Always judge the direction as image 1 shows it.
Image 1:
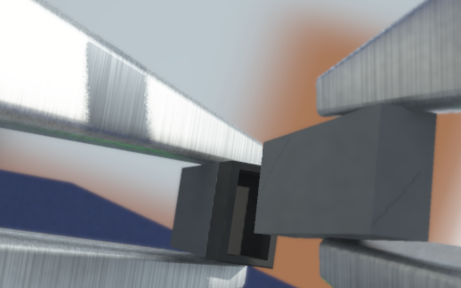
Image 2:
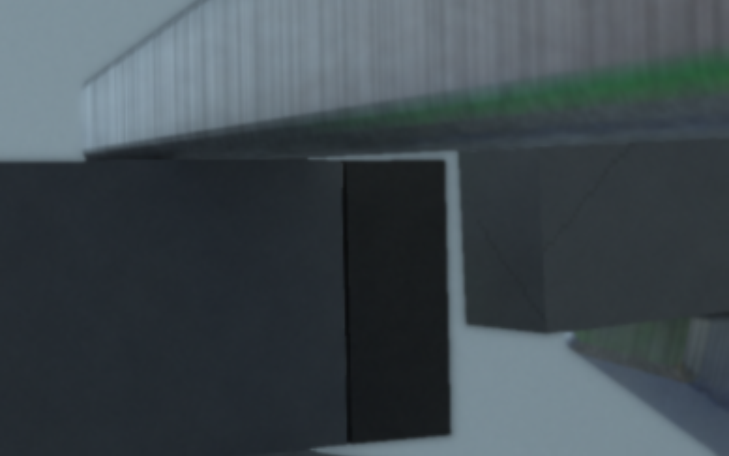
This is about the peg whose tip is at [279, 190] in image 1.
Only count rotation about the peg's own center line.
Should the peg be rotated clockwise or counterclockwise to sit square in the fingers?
counterclockwise
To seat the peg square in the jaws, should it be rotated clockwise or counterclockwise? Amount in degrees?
counterclockwise, 10°
